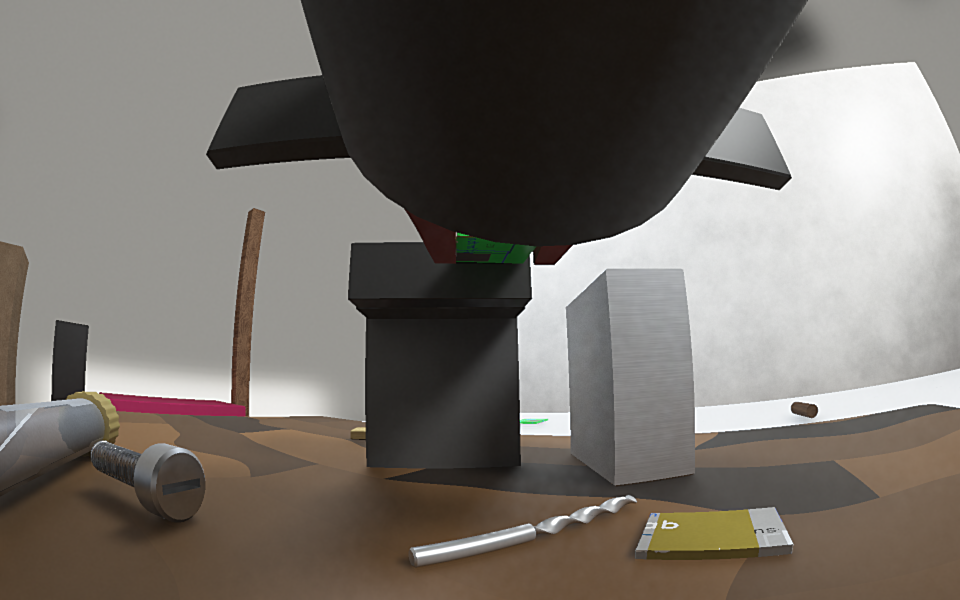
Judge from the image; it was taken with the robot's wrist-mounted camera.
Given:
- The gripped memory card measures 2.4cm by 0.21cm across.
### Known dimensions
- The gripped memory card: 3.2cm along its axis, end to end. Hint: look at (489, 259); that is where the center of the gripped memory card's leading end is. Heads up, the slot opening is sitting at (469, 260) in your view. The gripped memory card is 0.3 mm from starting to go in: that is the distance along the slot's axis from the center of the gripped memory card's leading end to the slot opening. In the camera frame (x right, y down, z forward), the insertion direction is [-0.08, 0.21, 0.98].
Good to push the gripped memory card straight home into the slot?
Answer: Not yet. Tilt the gripped memory card's tail end 4 deg away from the viewer, pivoting on its leading end. Shift the gripped memory card 6.9 mm to the left and 1.8 mm toward the viewer. Then guide it straight in.
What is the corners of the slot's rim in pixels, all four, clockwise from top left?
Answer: (434, 256), (503, 256), (503, 263), (434, 263)
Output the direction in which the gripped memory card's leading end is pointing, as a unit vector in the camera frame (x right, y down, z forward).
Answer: [-0.07, 0.13, 0.99]
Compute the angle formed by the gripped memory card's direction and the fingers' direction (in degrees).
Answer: 13
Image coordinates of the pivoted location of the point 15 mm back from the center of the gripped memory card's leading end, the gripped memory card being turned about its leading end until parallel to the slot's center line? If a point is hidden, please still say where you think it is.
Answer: (494, 245)
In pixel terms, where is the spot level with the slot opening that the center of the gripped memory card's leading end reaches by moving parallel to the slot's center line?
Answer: (489, 260)
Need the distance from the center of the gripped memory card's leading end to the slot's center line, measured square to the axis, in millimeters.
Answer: 7.2
